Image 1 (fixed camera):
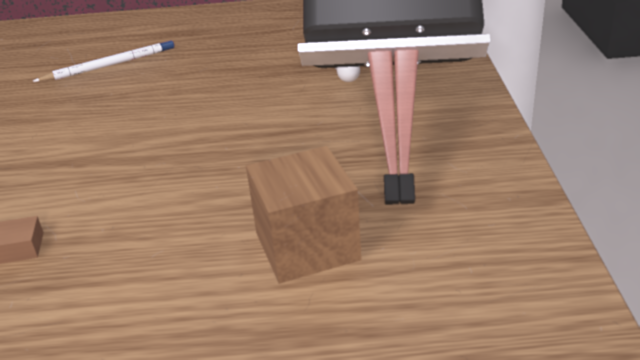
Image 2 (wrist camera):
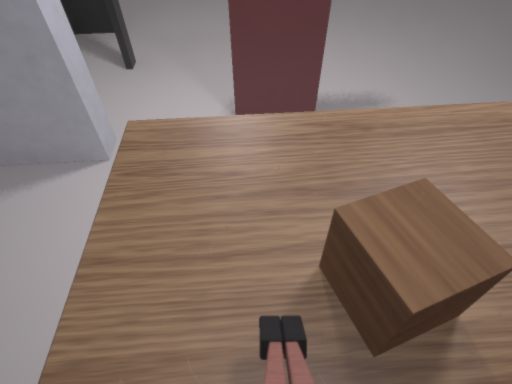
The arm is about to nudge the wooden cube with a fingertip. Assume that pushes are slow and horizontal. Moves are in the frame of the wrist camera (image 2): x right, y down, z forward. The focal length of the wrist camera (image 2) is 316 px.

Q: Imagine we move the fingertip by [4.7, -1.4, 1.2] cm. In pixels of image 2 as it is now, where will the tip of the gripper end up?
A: [373, 285]

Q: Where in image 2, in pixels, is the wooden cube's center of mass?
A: [400, 265]

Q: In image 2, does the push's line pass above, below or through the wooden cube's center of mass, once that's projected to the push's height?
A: Through it

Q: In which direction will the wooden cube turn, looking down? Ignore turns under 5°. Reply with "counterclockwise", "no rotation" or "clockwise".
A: no rotation

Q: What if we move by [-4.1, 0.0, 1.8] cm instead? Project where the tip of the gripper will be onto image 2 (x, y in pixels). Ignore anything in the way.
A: [196, 309]

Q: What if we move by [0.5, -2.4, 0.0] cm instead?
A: [291, 271]

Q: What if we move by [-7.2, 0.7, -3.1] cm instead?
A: [84, 381]

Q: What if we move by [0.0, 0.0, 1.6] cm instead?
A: [277, 311]

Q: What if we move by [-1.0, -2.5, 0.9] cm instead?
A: [257, 264]

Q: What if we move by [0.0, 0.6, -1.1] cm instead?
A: [282, 350]
